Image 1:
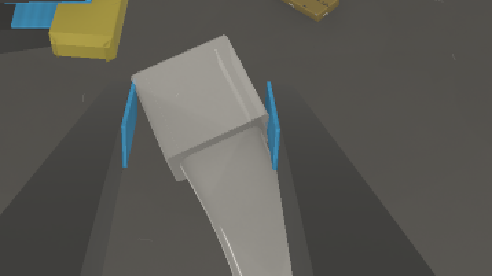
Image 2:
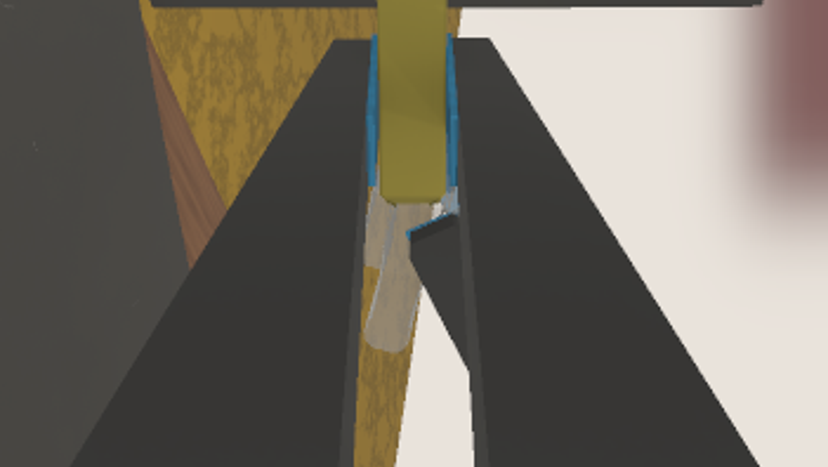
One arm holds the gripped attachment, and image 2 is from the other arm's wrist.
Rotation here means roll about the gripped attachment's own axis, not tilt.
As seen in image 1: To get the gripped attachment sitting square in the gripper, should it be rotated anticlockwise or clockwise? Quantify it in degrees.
9° clockwise
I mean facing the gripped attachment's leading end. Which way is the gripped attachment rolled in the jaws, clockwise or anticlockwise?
Clockwise
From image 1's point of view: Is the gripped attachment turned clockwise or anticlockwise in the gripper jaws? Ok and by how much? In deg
9° anticlockwise
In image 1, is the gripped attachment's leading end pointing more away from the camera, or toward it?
Away
